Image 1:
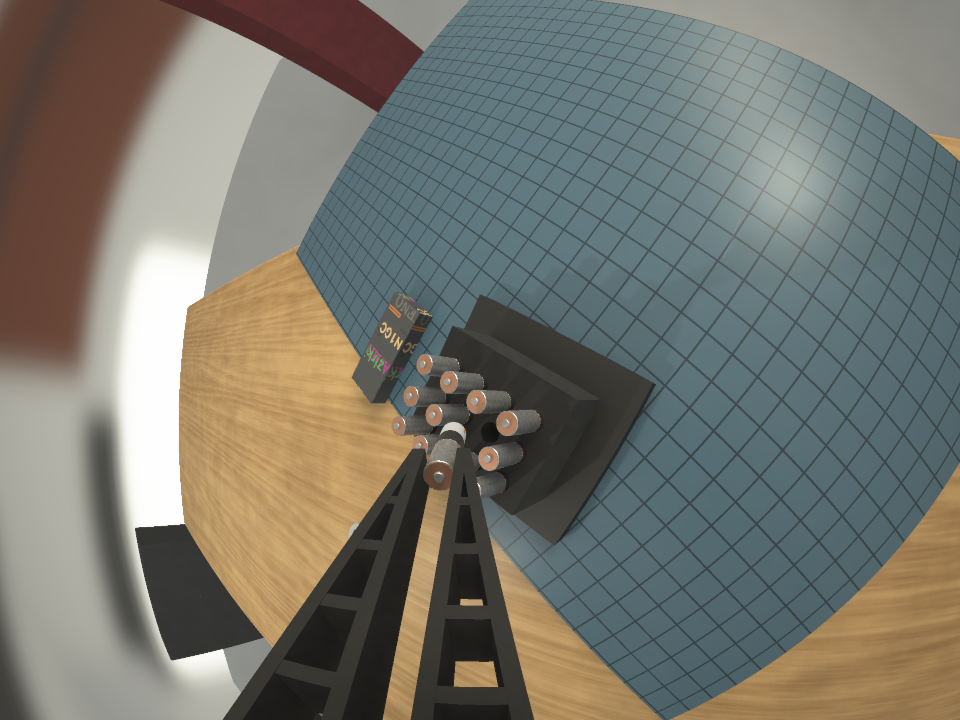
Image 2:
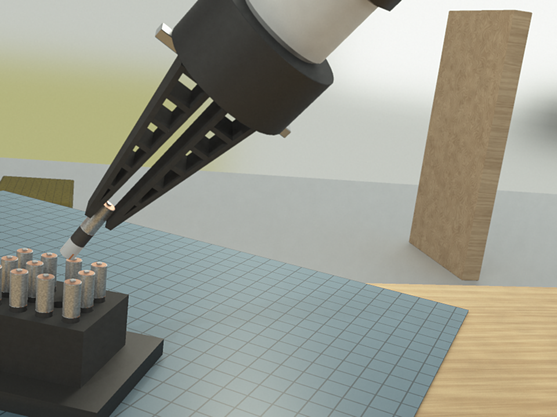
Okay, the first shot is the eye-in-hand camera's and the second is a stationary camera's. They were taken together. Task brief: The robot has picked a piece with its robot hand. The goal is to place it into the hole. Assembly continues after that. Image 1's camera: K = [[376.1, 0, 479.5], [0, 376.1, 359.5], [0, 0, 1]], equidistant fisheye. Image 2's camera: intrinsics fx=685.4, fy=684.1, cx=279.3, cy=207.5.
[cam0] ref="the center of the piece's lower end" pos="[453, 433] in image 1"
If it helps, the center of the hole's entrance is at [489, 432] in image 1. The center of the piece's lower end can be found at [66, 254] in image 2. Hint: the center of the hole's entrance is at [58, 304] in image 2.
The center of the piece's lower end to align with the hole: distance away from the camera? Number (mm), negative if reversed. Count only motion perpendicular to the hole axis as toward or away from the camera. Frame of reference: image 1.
3.7
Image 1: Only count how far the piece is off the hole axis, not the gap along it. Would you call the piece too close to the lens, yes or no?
Yes
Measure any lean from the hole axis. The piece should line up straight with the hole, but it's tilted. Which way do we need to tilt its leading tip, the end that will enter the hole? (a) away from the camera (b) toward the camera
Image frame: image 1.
b
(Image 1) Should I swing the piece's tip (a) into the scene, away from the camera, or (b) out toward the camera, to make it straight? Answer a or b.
b
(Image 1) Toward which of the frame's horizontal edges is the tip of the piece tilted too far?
Toward the top edge
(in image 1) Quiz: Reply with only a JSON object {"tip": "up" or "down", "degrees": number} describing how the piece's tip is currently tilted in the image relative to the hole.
{"tip": "up", "degrees": 17}
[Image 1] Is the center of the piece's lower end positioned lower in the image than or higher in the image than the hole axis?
higher
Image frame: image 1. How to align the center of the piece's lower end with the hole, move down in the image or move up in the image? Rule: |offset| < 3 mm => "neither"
neither
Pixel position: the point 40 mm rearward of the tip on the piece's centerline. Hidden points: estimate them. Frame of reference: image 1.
[440, 471]
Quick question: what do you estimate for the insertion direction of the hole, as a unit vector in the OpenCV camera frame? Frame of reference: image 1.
[0.56, 0.09, 0.82]
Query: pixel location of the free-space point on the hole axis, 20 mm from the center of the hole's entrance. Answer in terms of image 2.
[60, 275]
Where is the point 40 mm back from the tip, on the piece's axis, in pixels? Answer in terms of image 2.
[104, 209]
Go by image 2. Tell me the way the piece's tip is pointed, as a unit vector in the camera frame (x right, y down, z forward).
[-0.66, 0.72, 0.23]
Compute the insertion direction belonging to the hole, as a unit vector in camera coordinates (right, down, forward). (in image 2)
[-0.12, 0.96, 0.24]
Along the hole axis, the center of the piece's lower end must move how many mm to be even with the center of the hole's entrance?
33.5 mm
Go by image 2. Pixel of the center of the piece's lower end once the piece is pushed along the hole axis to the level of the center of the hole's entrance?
[64, 303]
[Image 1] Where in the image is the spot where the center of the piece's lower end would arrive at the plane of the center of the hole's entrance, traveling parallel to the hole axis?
[495, 429]
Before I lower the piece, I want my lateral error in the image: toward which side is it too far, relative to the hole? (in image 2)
The right.
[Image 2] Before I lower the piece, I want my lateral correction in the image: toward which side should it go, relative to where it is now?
The left.
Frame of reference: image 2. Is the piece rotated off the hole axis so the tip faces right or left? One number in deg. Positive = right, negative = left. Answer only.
-32
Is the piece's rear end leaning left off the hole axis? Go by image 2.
no
